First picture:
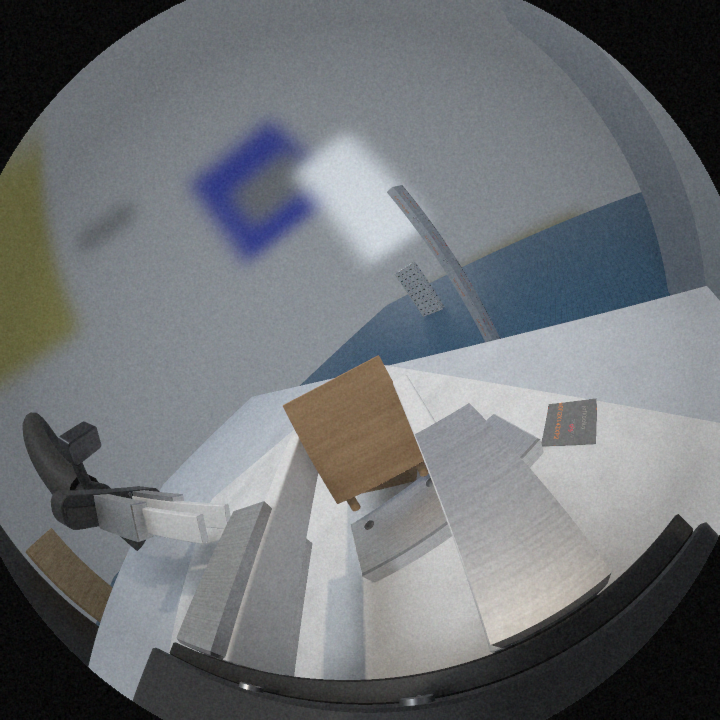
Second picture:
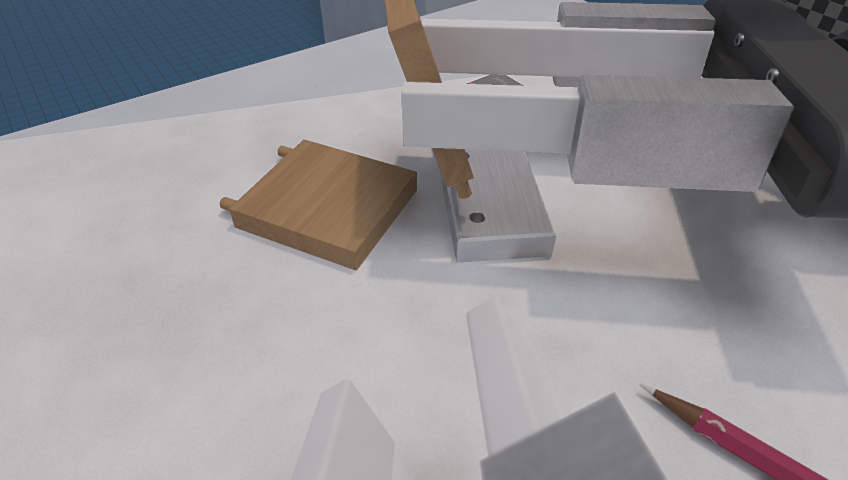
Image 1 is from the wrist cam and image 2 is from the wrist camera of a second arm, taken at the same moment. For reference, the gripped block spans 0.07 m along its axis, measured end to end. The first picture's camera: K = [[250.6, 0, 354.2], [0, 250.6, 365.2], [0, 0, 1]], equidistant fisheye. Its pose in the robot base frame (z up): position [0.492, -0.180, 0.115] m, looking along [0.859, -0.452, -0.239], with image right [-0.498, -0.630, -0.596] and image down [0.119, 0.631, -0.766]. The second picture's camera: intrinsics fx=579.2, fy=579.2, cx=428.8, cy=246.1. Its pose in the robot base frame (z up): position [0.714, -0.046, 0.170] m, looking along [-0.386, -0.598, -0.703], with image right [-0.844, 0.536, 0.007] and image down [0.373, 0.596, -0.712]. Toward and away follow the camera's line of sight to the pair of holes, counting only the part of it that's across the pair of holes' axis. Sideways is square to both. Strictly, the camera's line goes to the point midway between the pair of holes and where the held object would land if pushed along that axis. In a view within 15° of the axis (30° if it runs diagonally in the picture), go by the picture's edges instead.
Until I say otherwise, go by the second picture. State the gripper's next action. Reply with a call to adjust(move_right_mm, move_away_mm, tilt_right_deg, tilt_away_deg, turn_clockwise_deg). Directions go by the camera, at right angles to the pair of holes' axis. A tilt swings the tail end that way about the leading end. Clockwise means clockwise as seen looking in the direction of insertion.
adjust(4.8, 0.5, 20, -7, 1)
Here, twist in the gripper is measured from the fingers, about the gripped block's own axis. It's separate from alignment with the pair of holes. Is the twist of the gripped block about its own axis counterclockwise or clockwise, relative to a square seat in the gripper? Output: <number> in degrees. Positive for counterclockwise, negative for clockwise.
11.2
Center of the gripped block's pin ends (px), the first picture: (391, 492)
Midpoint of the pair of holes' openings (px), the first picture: (399, 504)
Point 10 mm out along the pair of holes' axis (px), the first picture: (390, 495)
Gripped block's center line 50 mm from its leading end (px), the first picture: (348, 415)
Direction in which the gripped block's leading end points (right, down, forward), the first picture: [0.46, 0.88, -0.09]
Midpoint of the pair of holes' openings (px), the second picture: (469, 184)
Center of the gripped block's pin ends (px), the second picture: (458, 171)
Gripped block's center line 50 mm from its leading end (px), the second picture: (418, 60)
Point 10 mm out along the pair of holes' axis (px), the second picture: (470, 165)
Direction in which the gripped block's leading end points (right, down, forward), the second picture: [0.33, 0.77, 0.55]
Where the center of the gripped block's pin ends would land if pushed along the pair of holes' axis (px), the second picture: (458, 184)
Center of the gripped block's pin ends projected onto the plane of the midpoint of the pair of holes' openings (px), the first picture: (397, 499)
